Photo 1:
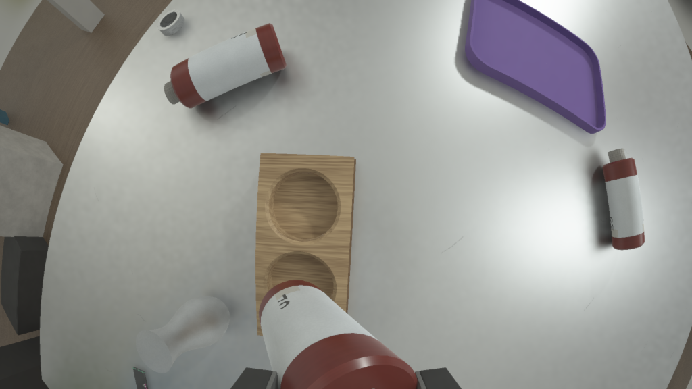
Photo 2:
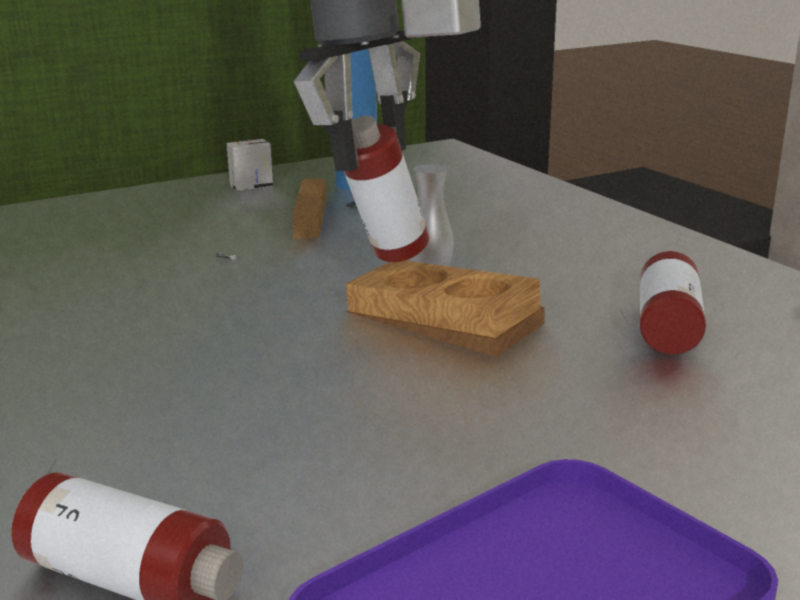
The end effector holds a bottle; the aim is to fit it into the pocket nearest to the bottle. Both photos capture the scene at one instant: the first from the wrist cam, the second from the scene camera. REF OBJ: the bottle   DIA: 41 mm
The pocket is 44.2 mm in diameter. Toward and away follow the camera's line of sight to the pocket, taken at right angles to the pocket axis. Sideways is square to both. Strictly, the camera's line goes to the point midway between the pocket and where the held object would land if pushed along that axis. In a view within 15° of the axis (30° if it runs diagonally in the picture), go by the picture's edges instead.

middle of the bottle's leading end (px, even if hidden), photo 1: (294, 312)
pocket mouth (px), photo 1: (299, 287)
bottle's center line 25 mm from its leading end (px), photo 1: (305, 330)
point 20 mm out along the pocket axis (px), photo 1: (293, 298)
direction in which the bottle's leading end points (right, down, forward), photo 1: [-0.38, 0.04, 0.92]
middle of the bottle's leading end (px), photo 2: (402, 245)
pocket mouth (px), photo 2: (414, 277)
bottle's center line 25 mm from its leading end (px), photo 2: (392, 217)
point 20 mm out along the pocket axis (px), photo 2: (412, 250)
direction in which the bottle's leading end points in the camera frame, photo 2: [0.27, 0.74, 0.62]
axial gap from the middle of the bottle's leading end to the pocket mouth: 23.1 mm
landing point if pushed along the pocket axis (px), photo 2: (405, 276)
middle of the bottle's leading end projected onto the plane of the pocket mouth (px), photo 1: (300, 299)

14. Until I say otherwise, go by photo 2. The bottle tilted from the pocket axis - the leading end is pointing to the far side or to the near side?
far side

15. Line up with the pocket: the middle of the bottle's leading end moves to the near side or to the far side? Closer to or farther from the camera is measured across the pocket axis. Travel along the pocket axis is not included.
near side

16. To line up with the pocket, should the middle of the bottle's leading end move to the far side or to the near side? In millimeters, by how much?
near side, 4.0 mm
